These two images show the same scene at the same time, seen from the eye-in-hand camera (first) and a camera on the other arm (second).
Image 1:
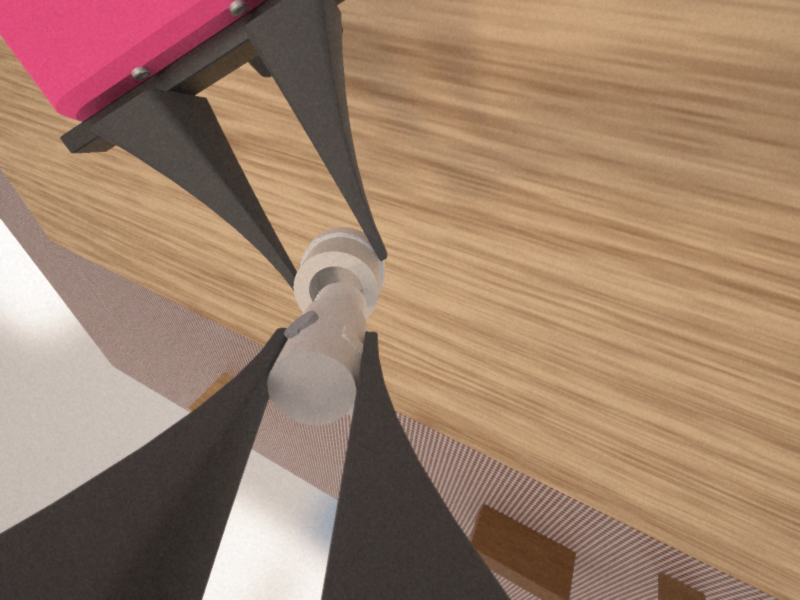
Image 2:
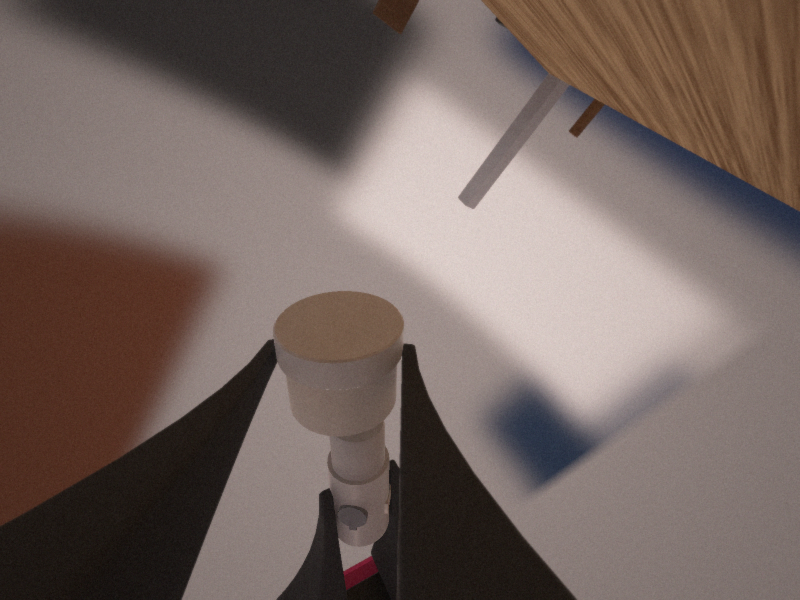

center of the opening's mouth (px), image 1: (336, 291)
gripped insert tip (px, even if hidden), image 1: (341, 305)
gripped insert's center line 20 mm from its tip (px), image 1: (330, 337)
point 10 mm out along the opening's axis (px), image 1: (331, 305)
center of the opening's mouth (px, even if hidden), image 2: (344, 394)
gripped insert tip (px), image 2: (356, 421)
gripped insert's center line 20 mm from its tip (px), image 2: (358, 470)
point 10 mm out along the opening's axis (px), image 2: (345, 421)
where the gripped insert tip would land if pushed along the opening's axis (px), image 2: (355, 392)
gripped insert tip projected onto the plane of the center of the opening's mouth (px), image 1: (345, 290)
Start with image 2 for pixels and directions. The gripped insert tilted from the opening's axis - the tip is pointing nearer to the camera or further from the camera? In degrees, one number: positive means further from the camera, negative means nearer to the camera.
3
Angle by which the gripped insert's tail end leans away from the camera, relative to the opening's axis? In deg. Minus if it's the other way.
-3
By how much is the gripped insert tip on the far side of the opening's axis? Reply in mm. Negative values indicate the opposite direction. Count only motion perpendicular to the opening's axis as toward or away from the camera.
0.5
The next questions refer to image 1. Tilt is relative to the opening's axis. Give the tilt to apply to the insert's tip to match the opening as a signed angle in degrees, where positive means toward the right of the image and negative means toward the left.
-2°
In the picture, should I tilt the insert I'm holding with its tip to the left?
Yes
